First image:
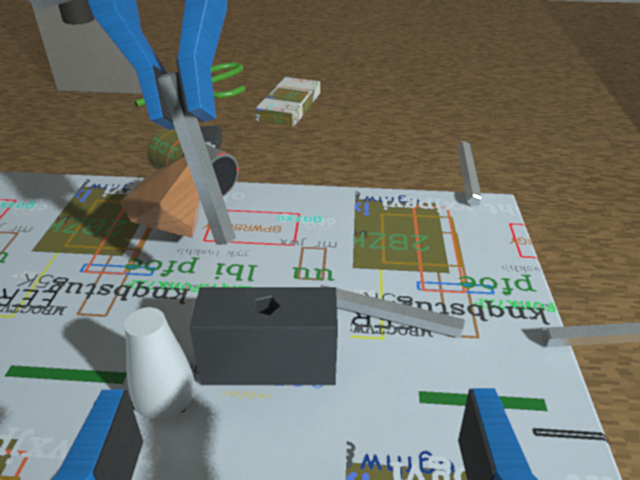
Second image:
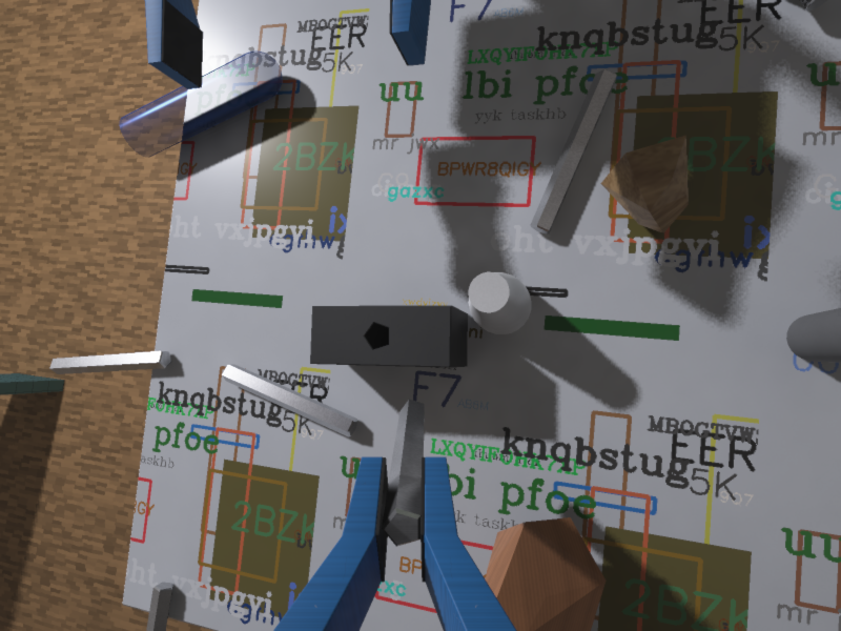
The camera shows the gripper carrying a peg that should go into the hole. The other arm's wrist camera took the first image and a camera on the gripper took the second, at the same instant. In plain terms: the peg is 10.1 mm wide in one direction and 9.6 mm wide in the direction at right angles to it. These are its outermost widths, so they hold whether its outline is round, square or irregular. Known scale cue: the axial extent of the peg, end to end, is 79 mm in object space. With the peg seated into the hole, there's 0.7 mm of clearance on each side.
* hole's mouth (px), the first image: [266, 305]
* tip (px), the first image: [226, 241]
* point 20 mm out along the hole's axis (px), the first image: [264, 272]
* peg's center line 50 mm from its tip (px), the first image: [191, 140]
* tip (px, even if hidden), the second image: [413, 410]
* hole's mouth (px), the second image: [377, 336]
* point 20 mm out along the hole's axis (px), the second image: [360, 333]
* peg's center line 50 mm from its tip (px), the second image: [408, 470]
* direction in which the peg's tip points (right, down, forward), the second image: [0.01, -0.17, 0.98]
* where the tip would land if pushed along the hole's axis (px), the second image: [422, 407]
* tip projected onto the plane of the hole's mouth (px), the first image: [228, 262]
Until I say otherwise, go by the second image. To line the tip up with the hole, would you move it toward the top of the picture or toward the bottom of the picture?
up
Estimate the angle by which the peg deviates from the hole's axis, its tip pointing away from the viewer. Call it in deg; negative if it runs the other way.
13
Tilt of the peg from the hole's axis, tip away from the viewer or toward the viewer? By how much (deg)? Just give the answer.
away, 13 deg
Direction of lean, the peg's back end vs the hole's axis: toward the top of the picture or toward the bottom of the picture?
down
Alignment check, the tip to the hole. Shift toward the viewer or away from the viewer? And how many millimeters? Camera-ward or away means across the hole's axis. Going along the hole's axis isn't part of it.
away, 18 mm
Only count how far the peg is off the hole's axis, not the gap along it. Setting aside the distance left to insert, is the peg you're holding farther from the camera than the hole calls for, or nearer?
Nearer
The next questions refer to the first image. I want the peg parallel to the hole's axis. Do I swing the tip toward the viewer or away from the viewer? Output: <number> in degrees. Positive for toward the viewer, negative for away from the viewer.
-17
